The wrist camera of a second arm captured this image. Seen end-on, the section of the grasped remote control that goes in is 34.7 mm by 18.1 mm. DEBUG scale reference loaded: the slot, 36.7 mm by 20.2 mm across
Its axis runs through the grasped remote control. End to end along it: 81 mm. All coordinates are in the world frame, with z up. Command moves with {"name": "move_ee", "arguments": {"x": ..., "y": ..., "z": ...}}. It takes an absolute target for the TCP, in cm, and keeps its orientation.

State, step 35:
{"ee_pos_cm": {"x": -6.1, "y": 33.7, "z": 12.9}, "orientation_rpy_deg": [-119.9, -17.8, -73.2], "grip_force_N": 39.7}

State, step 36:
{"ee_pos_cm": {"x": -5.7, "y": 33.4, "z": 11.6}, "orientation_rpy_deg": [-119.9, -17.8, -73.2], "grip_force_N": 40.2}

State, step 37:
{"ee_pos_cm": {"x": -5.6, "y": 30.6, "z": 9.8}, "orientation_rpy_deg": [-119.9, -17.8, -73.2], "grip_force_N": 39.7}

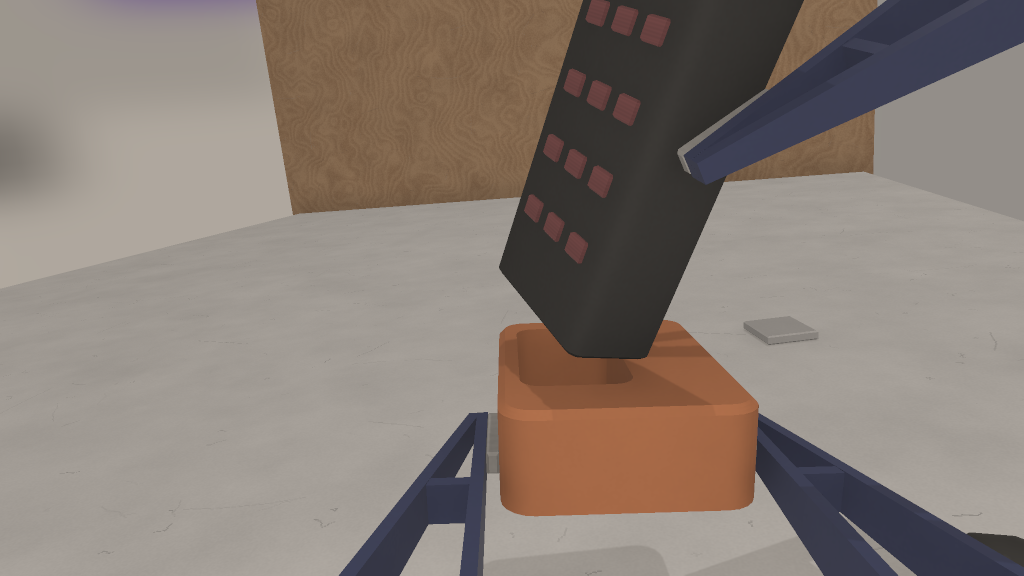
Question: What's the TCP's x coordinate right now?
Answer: -5.6
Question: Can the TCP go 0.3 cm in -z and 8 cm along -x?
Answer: {"name": "move_ee", "arguments": {"x": -13.6, "y": 30.6, "z": 9.5}}
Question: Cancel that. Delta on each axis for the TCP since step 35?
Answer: {"x": 0.5, "y": -3.1, "z": -3.1}
